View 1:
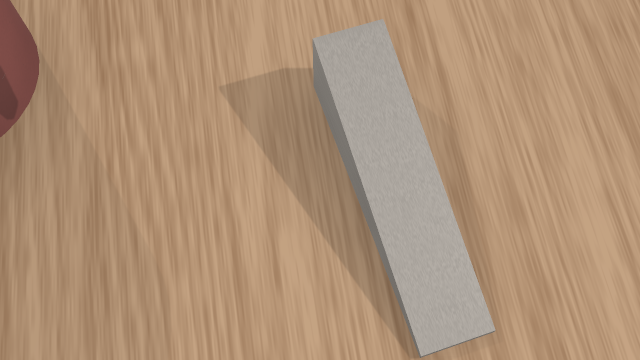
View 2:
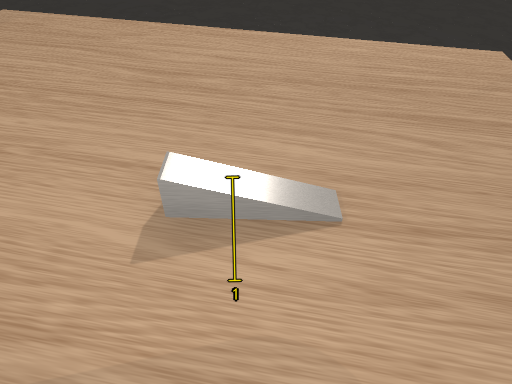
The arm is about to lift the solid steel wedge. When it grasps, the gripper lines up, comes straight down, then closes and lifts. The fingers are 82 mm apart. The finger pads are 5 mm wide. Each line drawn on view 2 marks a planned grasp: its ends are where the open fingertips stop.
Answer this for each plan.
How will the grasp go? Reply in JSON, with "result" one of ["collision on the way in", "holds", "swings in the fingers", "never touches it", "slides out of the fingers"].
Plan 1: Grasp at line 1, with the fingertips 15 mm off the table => {"result": "collision on the way in"}
